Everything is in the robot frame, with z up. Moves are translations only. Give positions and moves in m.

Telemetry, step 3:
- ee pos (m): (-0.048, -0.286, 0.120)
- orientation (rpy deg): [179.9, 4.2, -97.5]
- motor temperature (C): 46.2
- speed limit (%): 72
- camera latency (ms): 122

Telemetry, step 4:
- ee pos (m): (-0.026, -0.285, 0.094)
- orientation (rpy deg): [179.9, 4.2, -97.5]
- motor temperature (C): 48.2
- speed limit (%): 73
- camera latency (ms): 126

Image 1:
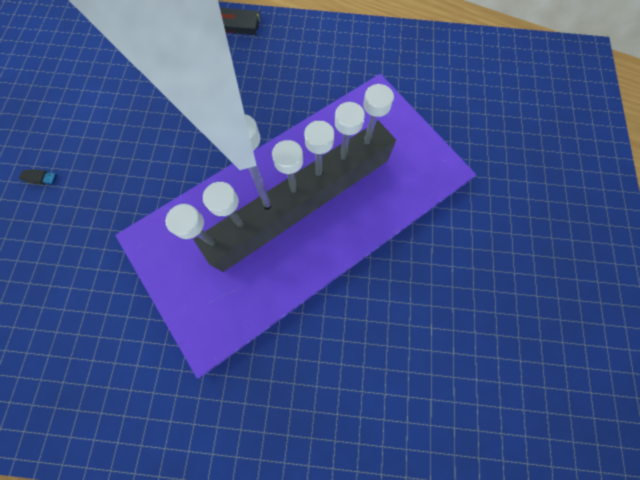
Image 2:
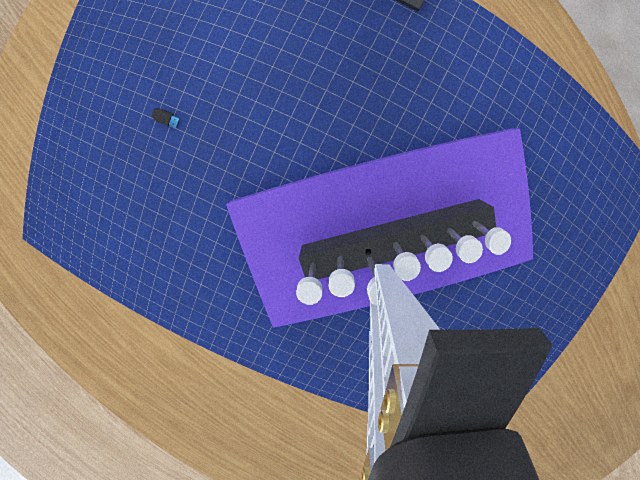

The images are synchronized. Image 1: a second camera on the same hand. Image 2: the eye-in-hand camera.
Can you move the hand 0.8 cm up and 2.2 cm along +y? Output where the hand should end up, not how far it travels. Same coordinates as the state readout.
(-0.026, -0.263, 0.102)

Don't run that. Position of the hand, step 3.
(-0.048, -0.286, 0.120)

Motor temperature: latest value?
48.2 C
